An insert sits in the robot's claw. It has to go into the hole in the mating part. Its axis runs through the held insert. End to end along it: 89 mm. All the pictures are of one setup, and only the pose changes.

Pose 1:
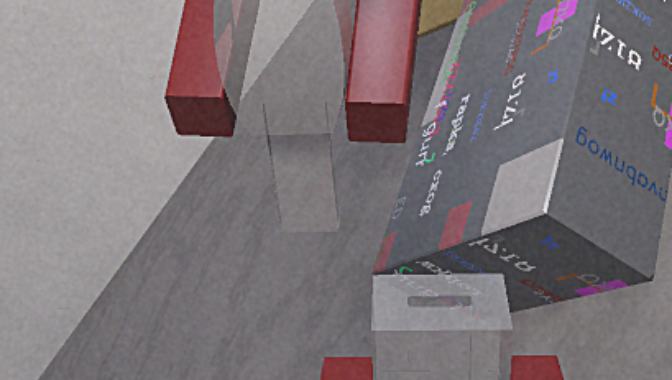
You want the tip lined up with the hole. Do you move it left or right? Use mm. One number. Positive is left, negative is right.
-20.6
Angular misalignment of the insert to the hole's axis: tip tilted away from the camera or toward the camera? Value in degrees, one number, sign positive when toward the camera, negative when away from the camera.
-1
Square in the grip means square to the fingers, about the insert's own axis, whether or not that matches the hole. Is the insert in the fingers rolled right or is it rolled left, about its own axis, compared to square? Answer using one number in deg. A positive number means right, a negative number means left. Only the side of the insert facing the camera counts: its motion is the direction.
0
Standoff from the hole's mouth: 12.6 mm

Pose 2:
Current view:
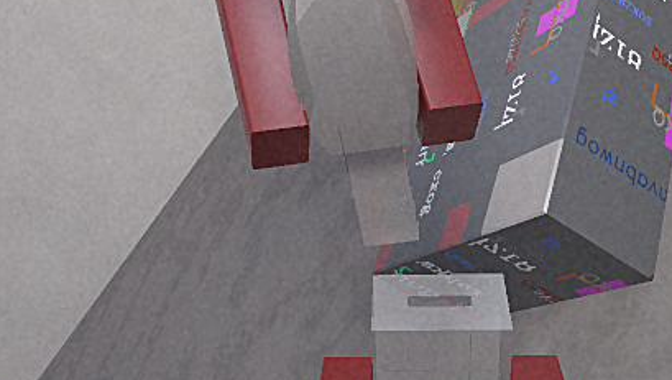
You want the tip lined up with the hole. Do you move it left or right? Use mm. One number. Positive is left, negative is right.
-7.8
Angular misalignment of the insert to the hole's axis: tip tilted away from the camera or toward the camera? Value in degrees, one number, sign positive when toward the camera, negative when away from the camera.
0
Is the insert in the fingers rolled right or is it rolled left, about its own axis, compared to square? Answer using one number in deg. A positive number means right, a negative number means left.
-15
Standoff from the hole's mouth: 8.2 mm

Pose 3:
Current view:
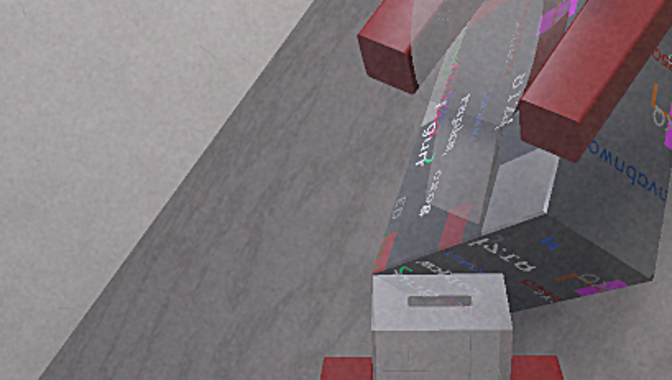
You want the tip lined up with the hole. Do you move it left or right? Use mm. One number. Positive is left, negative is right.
2.1
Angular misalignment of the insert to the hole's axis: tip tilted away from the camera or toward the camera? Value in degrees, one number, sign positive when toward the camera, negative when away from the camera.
-4
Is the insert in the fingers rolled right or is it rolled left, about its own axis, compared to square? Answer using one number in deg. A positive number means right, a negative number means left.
4
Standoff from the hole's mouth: 17.6 mm

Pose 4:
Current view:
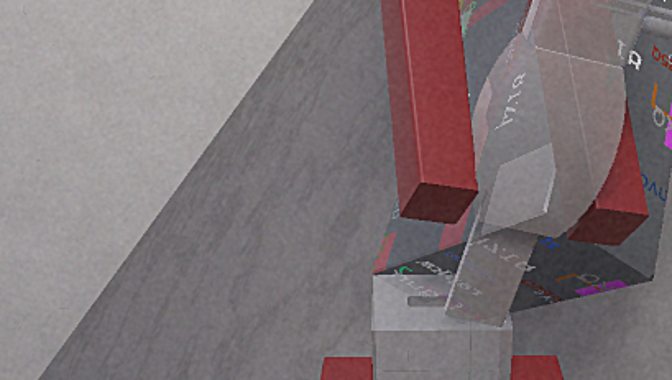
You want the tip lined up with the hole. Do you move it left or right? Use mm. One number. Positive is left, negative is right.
5.4
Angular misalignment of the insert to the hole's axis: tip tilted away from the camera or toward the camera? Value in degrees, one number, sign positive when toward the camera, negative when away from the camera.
3
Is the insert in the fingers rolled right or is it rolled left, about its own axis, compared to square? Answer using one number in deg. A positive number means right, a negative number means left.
-9
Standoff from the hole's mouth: 1.4 mm

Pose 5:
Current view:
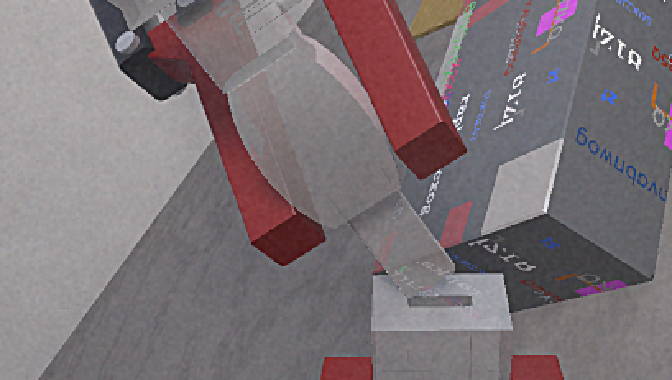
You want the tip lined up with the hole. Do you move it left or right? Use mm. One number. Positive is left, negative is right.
-1.3
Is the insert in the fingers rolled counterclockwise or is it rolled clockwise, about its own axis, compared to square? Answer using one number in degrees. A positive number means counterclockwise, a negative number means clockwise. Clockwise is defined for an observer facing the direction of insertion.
0
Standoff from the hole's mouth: 2.5 mm

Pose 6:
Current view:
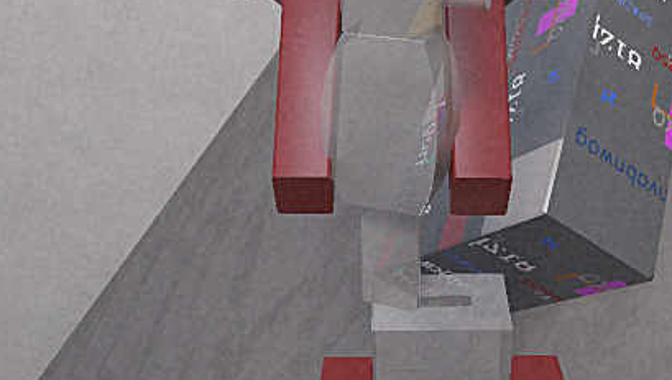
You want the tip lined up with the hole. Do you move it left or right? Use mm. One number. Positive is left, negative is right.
-8.0
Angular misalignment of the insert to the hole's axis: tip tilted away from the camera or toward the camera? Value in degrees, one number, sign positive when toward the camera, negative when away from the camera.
4
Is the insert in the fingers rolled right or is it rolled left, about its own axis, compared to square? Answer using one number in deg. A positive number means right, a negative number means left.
-20
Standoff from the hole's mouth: 0.2 mm

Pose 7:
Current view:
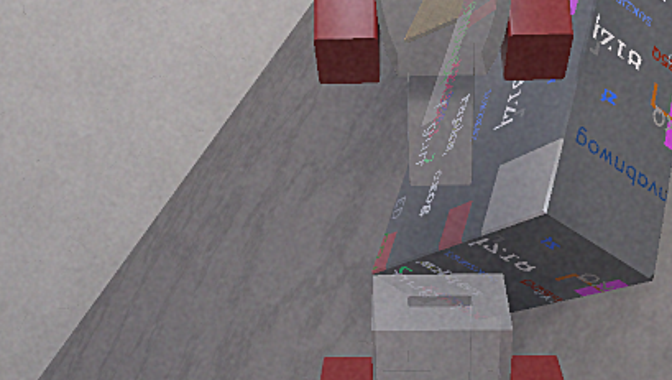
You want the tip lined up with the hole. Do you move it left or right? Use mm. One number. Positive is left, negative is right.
0.0
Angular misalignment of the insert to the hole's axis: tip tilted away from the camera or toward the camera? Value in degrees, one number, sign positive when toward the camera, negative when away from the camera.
0
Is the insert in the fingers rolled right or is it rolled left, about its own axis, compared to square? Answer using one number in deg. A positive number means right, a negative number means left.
0
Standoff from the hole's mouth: 22.6 mm

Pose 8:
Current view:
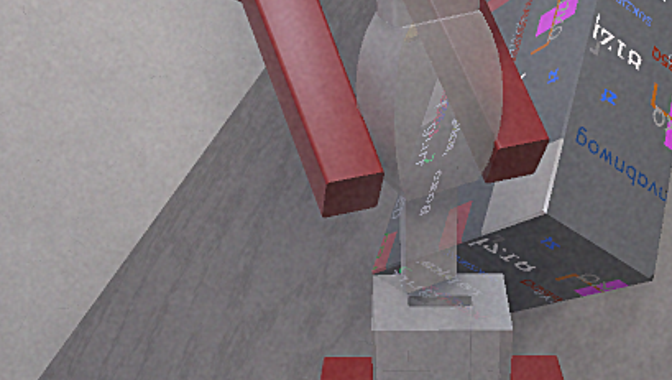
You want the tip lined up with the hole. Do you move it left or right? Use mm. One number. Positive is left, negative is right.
-1.8
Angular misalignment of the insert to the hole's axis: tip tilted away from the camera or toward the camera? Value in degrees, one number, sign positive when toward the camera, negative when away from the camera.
0
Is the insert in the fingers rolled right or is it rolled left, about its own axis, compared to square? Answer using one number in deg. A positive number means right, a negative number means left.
8
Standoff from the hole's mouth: 3.2 mm
